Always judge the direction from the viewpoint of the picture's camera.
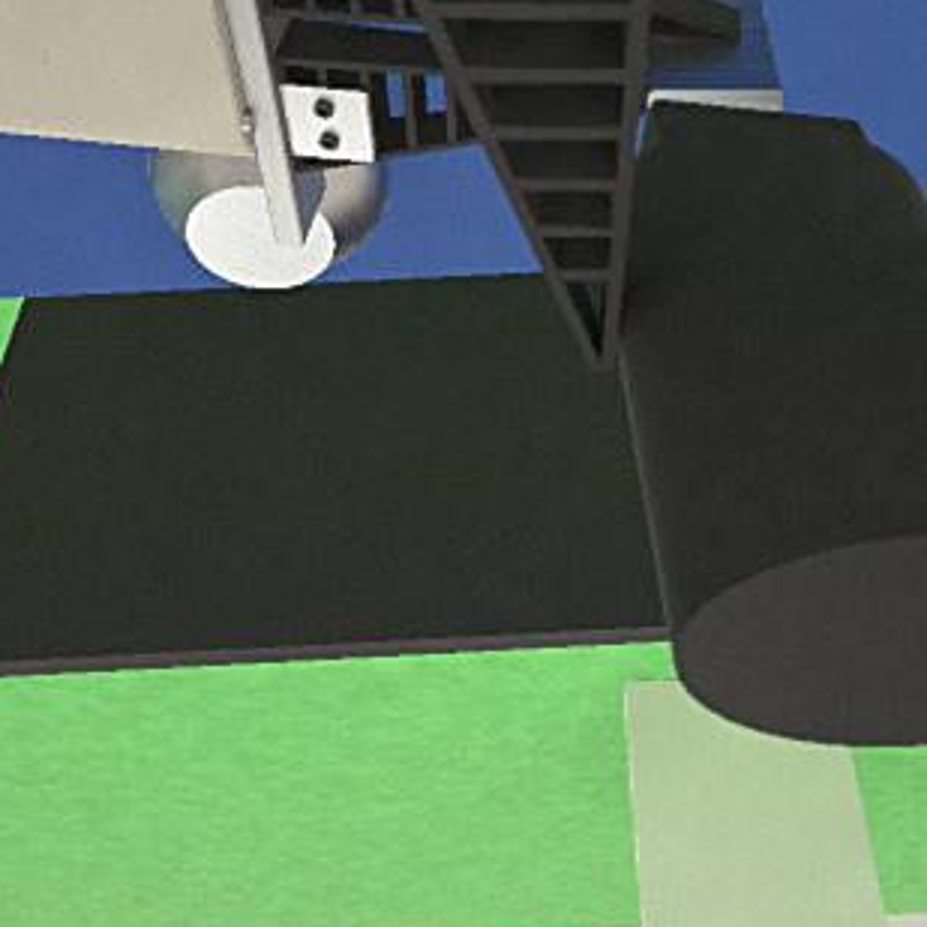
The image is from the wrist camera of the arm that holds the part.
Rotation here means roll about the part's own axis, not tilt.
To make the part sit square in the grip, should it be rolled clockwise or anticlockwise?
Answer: Anticlockwise
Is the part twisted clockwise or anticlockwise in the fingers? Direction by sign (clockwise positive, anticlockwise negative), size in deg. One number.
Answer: 8
